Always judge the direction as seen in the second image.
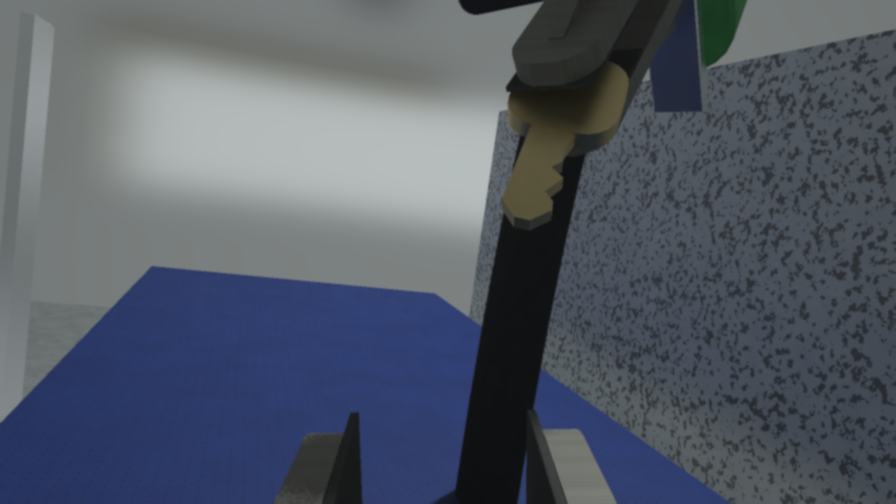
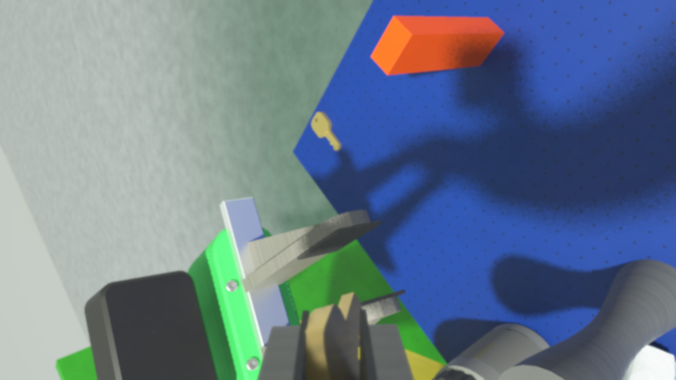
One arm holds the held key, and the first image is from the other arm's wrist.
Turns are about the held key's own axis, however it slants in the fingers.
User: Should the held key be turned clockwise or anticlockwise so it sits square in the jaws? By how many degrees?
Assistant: clockwise, 18 degrees
